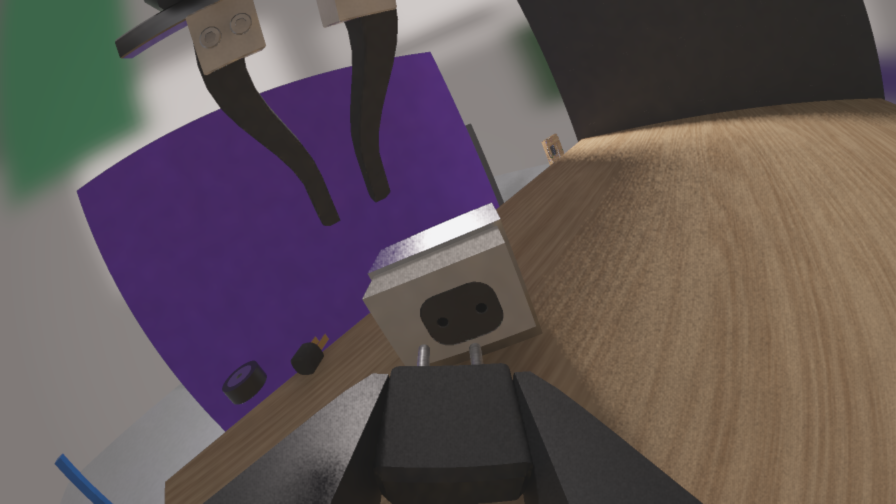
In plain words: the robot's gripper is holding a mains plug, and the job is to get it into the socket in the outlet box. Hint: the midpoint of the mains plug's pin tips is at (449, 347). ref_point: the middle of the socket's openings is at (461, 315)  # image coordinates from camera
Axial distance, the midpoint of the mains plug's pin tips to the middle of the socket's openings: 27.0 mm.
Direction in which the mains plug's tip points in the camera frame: [-0.01, -0.35, 0.94]
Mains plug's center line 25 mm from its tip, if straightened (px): (448, 395)
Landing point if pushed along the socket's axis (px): (450, 310)
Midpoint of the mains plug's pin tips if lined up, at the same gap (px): (463, 353)

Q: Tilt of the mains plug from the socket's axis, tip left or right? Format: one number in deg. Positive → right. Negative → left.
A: -2

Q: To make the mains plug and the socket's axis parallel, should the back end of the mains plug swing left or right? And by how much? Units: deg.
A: Left, 2 deg

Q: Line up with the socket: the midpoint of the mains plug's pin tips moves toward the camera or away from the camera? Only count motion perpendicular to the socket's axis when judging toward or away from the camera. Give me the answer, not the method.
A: Away

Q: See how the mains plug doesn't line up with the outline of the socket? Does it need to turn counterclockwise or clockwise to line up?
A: counterclockwise

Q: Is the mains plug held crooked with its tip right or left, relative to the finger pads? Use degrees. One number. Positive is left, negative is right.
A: 1
